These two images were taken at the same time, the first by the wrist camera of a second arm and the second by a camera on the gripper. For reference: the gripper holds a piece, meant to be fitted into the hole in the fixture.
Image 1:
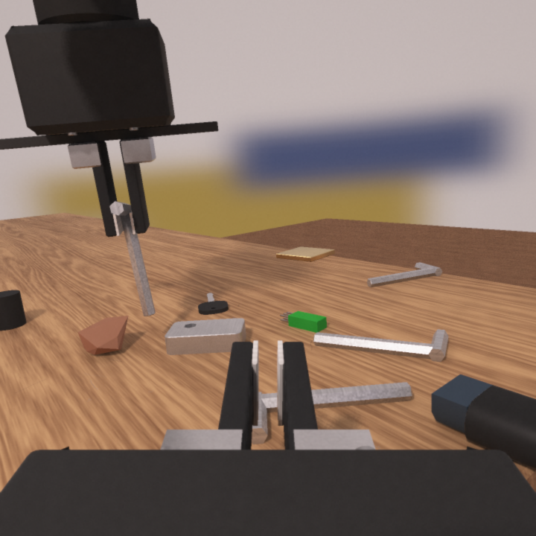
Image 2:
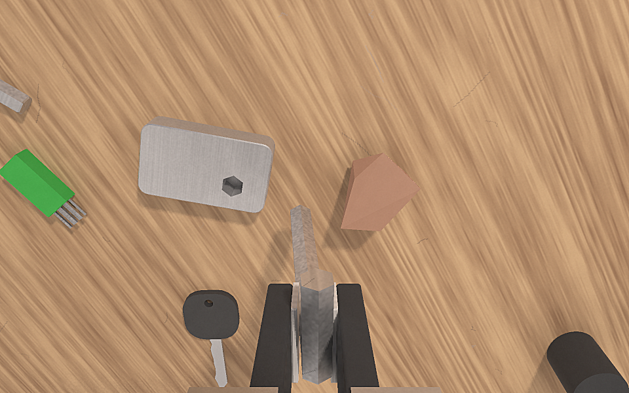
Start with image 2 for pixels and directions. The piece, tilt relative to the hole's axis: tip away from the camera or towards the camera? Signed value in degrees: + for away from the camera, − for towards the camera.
-4
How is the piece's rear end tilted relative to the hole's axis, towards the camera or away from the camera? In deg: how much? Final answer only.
4° away
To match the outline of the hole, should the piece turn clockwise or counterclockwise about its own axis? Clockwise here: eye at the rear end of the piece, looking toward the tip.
Clockwise
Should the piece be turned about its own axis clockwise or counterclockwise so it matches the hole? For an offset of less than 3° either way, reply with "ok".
Clockwise
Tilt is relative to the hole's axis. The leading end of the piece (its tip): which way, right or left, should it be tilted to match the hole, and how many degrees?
Right, 7°
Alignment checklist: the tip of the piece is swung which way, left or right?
left
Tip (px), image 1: [149, 314]
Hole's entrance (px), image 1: [190, 325]
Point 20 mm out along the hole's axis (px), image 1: [186, 297]
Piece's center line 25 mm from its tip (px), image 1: [141, 279]
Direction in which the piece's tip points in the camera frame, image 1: [0.19, 0.97, 0.13]
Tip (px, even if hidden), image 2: [300, 213]
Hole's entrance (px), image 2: [232, 186]
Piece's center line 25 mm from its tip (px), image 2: [304, 251]
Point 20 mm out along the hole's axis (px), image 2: [222, 207]
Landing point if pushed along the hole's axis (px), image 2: [301, 204]
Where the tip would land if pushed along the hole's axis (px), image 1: [151, 326]
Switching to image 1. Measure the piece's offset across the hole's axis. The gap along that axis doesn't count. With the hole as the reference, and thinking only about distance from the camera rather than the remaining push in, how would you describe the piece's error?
Further from the camera than the target
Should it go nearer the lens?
Yes
